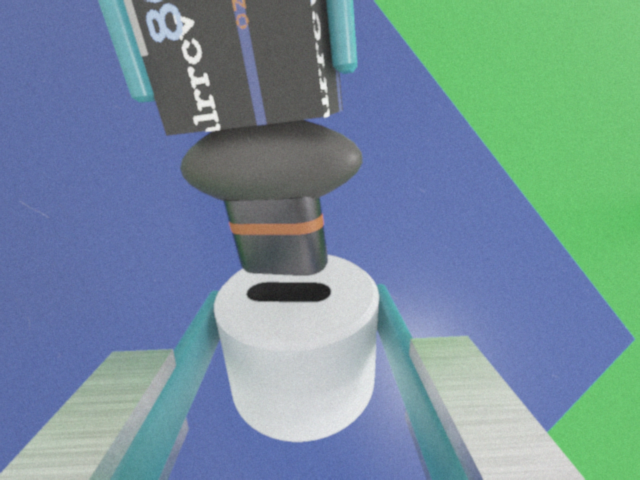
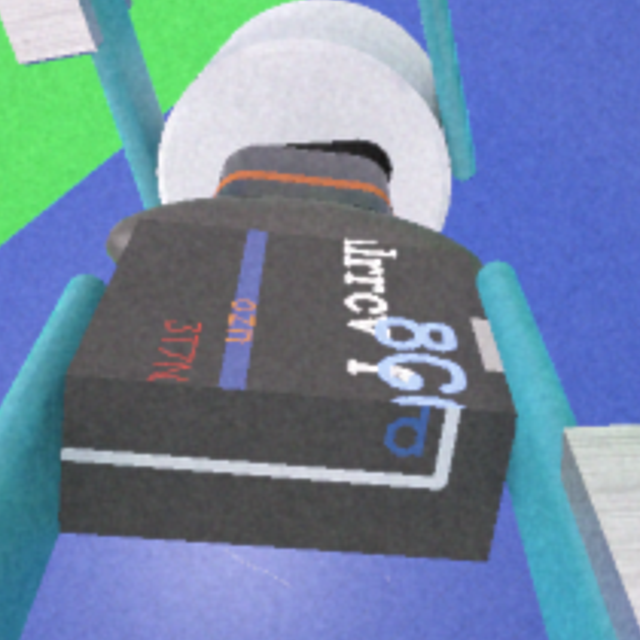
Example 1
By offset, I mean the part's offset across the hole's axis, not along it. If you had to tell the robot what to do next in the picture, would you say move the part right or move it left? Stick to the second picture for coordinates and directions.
I'd say move it right.

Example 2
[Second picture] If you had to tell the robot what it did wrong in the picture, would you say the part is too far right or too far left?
I'd say it's too far left.

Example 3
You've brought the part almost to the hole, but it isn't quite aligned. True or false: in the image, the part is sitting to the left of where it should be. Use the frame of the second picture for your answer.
True

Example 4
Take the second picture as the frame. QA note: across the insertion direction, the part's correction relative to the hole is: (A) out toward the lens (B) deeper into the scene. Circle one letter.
B

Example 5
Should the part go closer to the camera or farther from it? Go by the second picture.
Farther

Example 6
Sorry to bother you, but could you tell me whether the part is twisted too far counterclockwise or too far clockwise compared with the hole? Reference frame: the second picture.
Clockwise

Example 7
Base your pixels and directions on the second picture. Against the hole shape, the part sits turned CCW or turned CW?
CW

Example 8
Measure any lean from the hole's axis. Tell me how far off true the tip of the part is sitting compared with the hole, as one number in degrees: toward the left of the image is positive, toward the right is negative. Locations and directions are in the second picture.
5.0°

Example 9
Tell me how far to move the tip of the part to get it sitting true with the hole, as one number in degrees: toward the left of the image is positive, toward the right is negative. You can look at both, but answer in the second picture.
-5.0°

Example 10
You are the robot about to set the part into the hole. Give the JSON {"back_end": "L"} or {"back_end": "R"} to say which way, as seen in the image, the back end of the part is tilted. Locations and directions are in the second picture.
{"back_end": "R"}

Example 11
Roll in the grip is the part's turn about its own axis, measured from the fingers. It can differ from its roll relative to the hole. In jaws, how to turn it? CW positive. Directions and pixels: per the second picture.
-8.4°

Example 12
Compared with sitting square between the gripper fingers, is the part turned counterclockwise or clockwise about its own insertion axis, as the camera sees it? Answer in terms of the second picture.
Clockwise

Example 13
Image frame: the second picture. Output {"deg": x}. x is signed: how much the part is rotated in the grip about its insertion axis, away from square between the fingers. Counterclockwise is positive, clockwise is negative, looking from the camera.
{"deg": -8.4}

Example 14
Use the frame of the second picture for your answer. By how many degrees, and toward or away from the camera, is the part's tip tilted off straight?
2.0 degrees, away from the camera.
